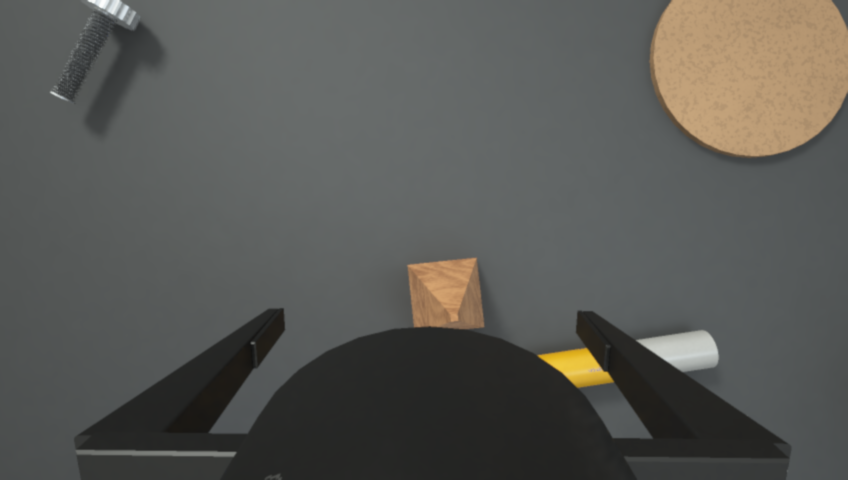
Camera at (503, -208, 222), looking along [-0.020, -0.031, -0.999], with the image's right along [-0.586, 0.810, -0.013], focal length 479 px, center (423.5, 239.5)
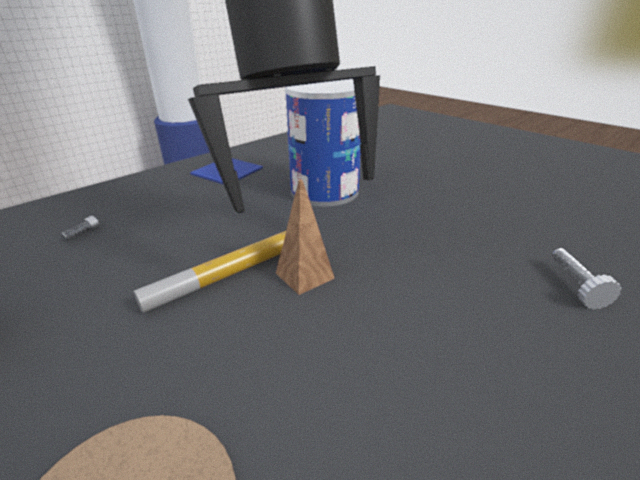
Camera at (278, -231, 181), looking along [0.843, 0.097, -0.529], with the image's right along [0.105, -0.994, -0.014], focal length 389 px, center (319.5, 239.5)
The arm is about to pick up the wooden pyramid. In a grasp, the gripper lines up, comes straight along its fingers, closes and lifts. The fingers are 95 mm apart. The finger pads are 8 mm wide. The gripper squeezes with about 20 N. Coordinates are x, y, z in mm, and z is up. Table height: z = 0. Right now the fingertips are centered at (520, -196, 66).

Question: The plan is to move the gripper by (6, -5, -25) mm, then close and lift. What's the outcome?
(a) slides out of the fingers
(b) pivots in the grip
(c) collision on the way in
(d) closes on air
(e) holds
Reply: e
